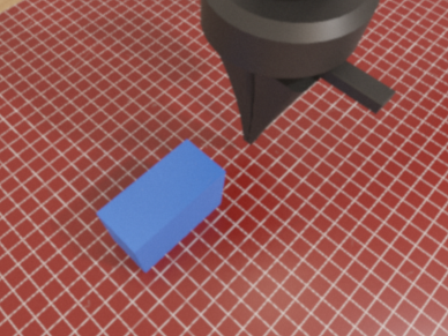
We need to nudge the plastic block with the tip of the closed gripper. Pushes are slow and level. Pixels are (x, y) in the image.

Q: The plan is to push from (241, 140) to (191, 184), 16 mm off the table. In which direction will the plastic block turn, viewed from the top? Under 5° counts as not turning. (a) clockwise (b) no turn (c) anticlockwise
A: b
